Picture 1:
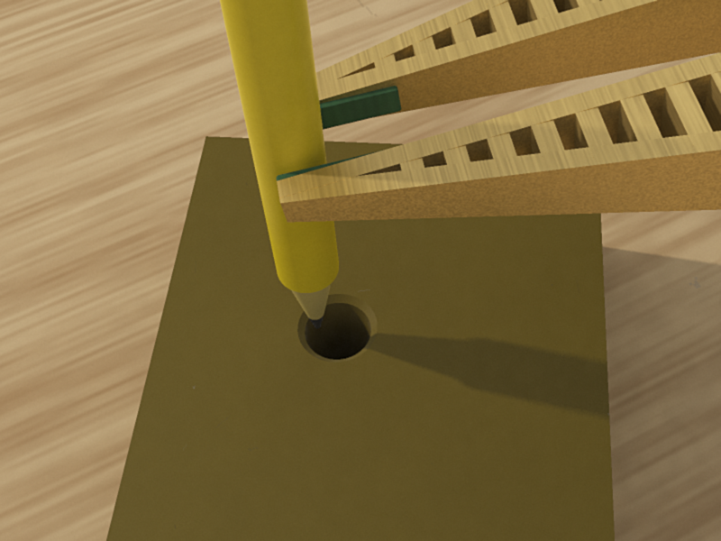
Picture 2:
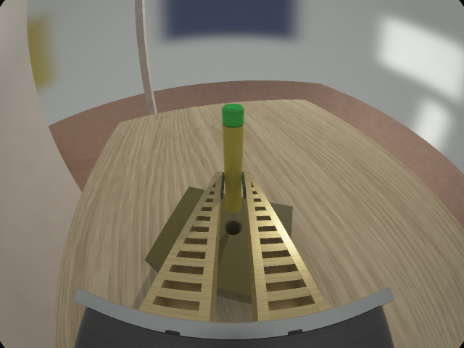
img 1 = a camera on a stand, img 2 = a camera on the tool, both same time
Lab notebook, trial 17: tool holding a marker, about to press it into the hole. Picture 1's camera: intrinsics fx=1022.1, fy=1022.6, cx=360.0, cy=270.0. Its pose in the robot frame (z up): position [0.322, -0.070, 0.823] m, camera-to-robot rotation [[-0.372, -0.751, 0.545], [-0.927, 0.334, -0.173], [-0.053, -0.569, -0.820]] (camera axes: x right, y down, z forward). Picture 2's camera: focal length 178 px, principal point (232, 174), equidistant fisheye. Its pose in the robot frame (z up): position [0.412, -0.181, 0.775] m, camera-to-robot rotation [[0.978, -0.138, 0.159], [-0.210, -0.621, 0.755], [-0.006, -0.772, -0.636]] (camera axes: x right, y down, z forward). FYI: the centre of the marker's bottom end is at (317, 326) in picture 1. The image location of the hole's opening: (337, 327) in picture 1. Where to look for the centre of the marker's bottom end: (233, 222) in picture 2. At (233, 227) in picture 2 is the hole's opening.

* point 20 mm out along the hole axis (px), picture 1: (329, 272)
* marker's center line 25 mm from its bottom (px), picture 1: (305, 255)
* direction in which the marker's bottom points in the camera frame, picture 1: [0.05, 0.57, 0.82]
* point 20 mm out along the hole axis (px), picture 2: (233, 213)
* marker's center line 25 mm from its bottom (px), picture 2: (233, 204)
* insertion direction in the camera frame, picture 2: [0.01, 0.77, 0.64]
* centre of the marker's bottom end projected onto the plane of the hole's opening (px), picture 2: (233, 223)
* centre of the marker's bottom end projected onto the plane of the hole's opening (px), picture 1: (318, 329)
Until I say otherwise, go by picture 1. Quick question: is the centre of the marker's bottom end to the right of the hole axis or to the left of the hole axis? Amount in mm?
4.0 mm left
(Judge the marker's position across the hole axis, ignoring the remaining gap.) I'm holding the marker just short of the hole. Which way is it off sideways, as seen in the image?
Left.
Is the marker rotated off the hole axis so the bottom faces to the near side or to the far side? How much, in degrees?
0°
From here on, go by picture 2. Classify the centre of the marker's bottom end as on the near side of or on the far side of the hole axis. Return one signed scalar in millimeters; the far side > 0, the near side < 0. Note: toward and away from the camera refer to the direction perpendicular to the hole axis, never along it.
4.0
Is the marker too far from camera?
Yes
